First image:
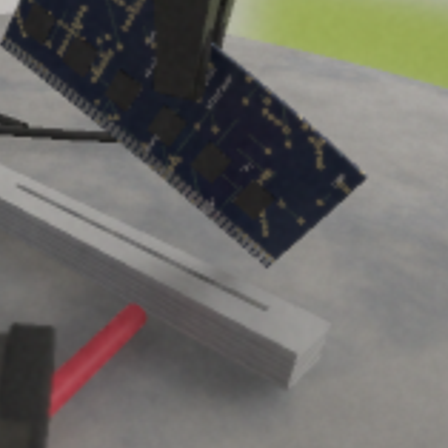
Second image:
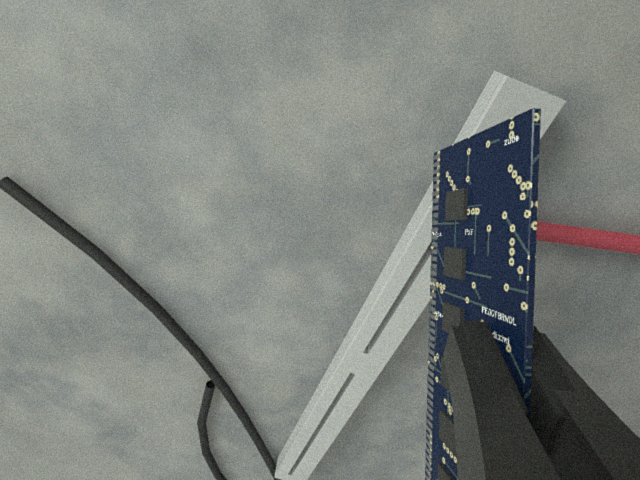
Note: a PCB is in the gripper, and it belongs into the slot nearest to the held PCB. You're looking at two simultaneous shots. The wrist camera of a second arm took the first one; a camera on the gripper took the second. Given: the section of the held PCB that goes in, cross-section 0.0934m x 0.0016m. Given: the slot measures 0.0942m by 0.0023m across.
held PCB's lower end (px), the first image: (132, 151)
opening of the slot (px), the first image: (123, 238)
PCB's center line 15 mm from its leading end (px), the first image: (160, 113)
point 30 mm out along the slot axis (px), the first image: (133, 136)
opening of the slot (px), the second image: (419, 266)
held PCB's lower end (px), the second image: (431, 319)
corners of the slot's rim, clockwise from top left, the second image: (492, 142), (499, 145), (369, 351), (364, 350)
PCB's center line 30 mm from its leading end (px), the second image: (496, 354)
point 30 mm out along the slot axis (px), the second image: (435, 330)
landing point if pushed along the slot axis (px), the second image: (418, 266)
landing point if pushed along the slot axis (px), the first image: (124, 238)
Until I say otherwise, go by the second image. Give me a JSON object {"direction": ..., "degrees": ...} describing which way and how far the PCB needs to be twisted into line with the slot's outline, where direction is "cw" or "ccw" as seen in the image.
{"direction": "cw", "degrees": 17}
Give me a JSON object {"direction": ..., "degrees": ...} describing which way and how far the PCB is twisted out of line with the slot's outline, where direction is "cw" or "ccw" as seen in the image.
{"direction": "ccw", "degrees": 17}
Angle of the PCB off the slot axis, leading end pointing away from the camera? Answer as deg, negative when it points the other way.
25
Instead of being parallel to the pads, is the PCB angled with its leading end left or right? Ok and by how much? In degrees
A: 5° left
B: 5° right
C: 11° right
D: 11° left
D
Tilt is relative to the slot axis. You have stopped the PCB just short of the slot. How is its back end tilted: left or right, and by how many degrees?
Right, 21°
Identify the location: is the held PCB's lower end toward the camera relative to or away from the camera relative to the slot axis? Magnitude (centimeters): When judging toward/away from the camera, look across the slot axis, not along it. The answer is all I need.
toward, 0.02 cm
